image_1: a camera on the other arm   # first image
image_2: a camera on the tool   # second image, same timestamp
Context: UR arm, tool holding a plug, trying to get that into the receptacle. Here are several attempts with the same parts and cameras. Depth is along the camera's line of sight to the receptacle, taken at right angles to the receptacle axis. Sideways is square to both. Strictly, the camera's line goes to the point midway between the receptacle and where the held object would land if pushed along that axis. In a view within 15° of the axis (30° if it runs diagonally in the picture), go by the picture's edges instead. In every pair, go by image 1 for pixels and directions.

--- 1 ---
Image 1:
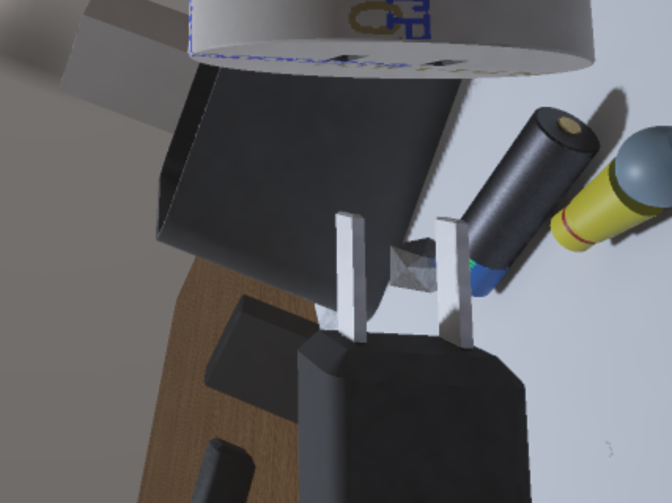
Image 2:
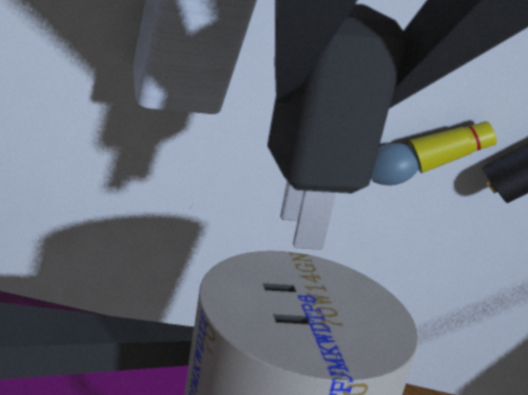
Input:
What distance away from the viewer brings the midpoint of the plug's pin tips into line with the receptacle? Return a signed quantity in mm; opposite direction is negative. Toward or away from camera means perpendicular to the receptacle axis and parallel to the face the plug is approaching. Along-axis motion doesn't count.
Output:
0
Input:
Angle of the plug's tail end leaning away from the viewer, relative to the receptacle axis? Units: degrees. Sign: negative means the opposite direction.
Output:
0
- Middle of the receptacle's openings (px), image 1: (395, 60)
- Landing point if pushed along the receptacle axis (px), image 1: (395, 60)
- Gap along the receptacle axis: 19 mm

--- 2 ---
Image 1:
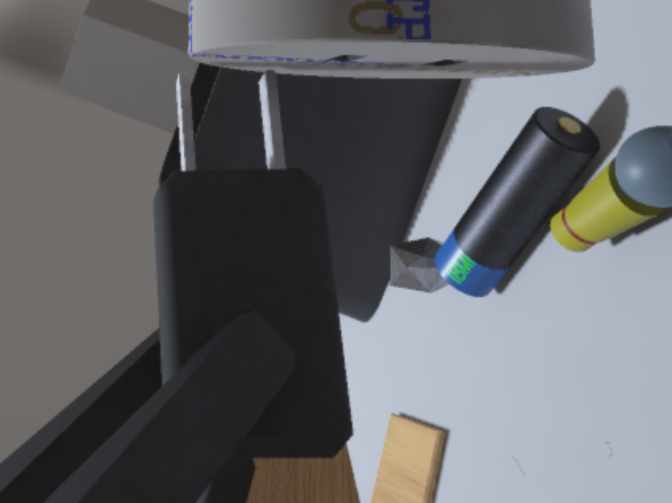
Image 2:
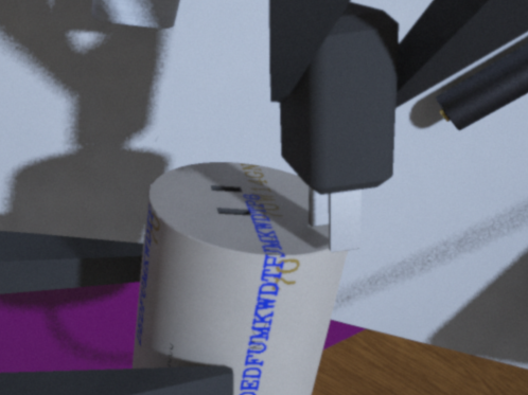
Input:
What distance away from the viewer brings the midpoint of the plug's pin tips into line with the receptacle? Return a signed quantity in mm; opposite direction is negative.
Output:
-15
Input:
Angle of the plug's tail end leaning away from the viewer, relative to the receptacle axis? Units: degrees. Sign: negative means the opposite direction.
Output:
-9
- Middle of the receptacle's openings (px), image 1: (395, 60)
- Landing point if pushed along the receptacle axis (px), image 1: (224, 66)
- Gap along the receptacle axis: 1 mm
